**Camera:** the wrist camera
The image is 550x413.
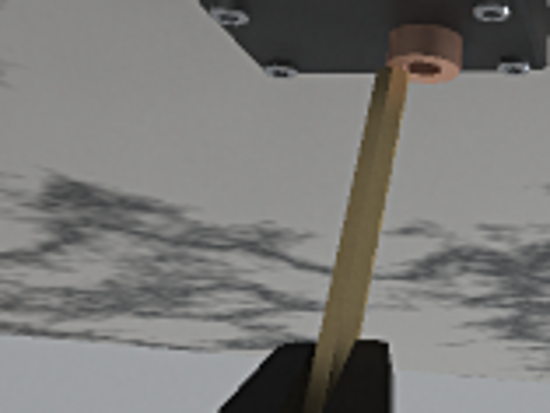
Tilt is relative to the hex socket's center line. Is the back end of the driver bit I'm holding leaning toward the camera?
Yes.
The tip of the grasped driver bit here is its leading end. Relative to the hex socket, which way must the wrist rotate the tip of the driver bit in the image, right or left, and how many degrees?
Left, 2.7 degrees
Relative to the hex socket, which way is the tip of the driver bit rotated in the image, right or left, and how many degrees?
Right, 2.7 degrees
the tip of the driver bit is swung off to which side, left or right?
right
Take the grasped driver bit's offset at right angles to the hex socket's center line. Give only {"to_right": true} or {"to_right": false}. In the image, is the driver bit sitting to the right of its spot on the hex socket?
{"to_right": false}
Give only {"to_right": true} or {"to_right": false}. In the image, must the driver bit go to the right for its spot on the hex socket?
{"to_right": true}
